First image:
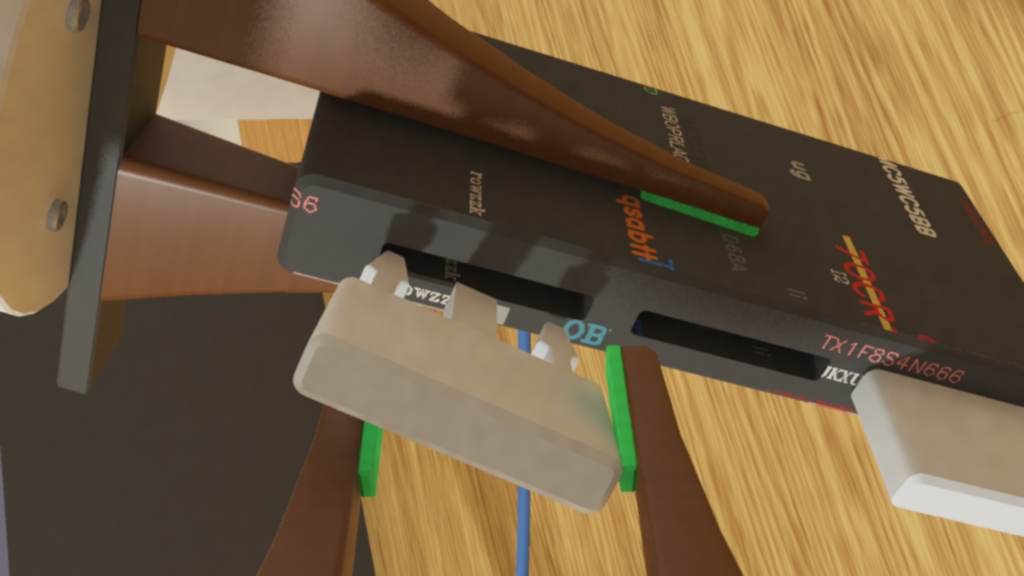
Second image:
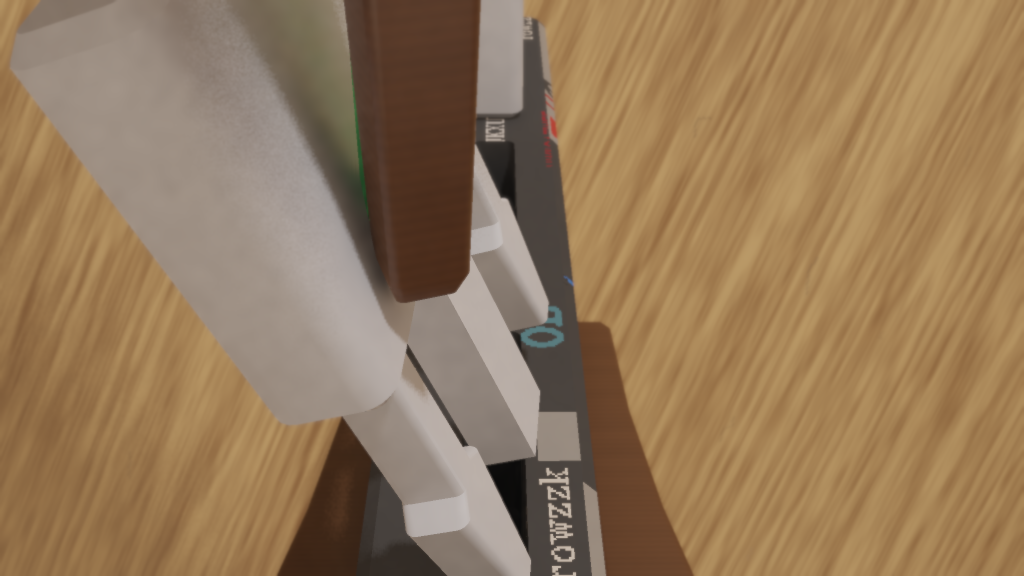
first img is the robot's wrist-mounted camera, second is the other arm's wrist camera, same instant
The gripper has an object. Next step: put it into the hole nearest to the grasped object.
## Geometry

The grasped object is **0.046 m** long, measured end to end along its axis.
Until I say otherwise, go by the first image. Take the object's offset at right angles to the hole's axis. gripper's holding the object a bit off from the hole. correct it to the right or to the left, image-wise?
to the right

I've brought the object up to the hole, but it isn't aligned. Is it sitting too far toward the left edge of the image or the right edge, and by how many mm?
The left edge, 2 mm

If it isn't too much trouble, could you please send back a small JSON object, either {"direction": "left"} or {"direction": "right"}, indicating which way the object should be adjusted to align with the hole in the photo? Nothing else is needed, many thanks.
{"direction": "right"}

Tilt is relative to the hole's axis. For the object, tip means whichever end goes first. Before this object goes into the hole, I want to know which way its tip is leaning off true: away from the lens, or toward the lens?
Away from the lens

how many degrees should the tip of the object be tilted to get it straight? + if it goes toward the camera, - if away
+22°

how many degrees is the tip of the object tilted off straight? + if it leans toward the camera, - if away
-22°

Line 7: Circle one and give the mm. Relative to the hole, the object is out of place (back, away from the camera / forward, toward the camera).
Back, away from the camera, 1 mm

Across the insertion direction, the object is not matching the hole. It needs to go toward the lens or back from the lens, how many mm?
Toward the lens, 1 mm.

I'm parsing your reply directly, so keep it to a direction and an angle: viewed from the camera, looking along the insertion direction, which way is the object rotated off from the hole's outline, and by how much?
clockwise 6°

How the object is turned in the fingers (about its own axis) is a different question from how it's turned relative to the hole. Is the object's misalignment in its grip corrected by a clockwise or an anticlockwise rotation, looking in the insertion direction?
Anticlockwise

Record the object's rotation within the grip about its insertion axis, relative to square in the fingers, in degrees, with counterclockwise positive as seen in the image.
-26°
